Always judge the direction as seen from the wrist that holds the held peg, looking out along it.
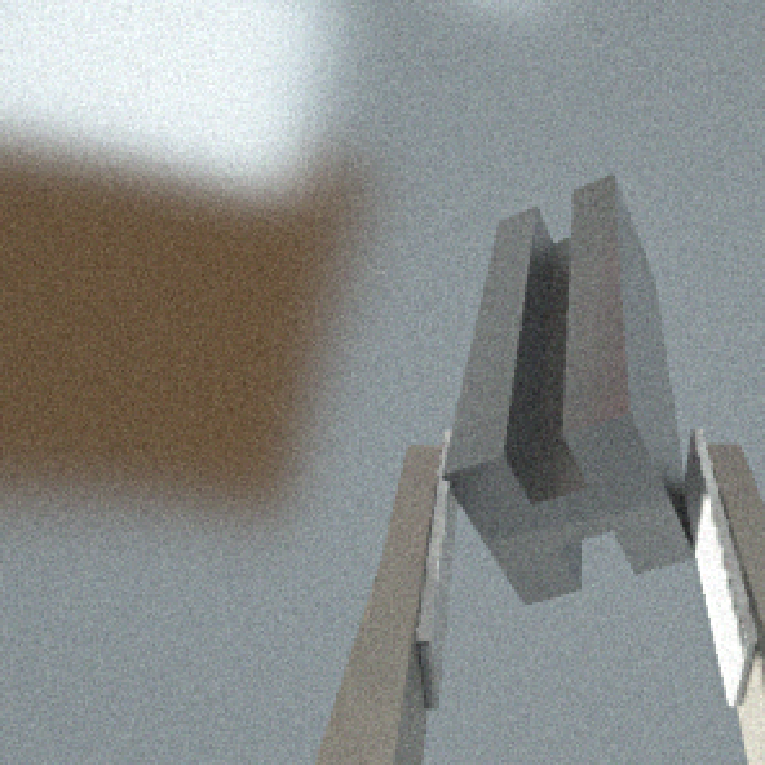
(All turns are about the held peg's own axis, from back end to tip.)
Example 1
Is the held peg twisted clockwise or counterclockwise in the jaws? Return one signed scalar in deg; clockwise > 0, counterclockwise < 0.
-24
